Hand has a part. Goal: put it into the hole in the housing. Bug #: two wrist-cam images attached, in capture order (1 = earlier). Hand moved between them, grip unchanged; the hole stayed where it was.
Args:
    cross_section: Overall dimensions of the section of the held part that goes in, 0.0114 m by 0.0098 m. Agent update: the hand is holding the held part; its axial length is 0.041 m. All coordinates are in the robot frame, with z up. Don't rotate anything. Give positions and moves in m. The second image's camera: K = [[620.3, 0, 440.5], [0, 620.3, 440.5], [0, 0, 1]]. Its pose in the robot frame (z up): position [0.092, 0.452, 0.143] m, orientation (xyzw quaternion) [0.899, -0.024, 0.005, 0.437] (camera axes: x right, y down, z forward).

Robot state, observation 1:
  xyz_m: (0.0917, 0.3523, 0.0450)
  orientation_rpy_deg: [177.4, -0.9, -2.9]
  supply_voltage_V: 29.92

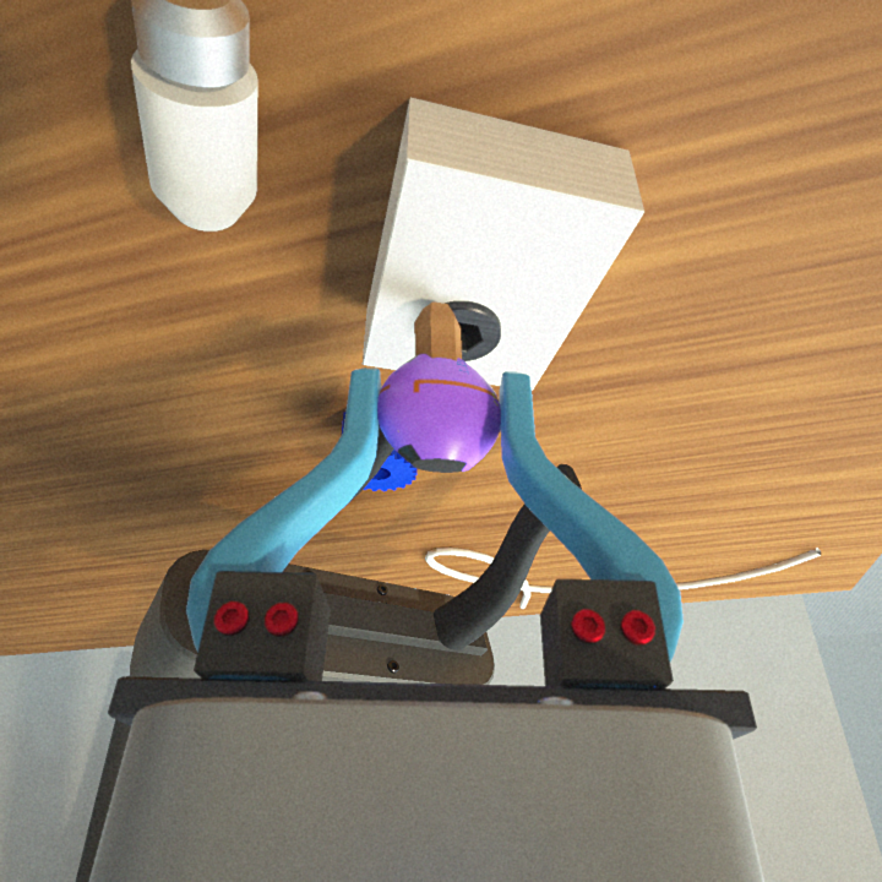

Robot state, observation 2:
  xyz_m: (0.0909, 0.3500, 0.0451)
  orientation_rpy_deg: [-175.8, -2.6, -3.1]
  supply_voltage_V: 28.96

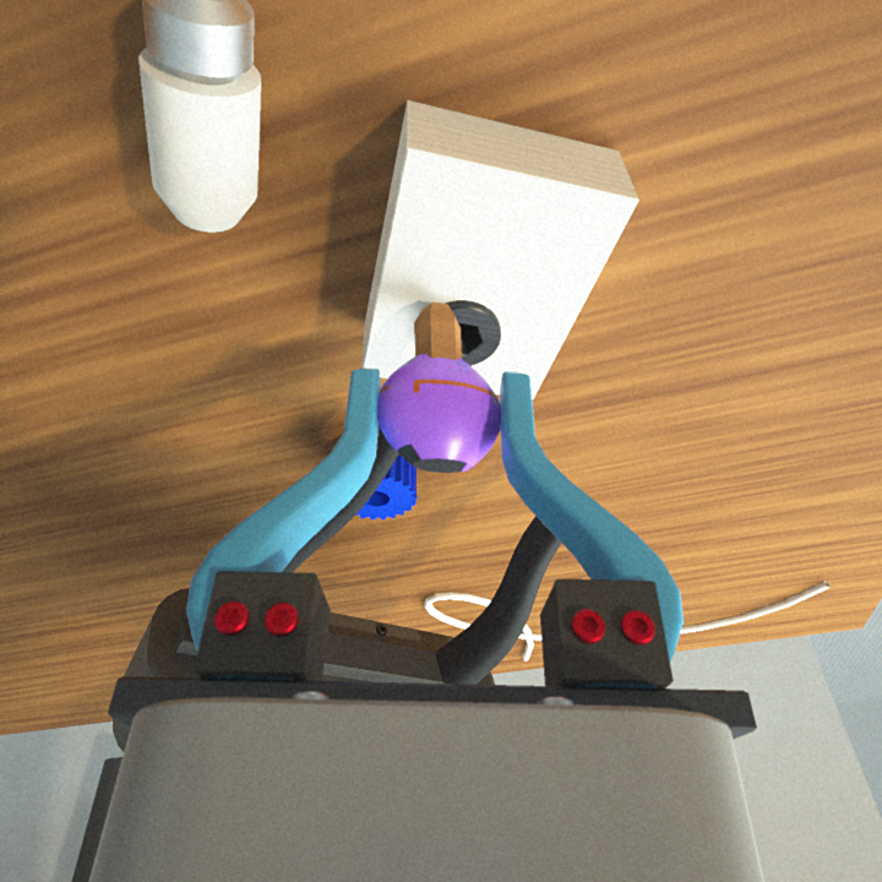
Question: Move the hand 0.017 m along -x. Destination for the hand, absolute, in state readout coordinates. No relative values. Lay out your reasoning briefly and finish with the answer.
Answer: Now at (0.0909, 0.3500, 0.0451)
Move by (-0.0170, 0.0000, 0.0000)
x: 0.0909 - 0.0170 = 0.0739
y: 0.3500 + 0.0000 = 0.3500
z: 0.0451 + 0.0000 = 0.0451
=> (0.0739, 0.3500, 0.0451)
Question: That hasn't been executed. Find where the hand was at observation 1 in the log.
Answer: (0.0917, 0.3523, 0.0450)
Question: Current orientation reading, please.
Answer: [-175.8, -2.6, -3.1]
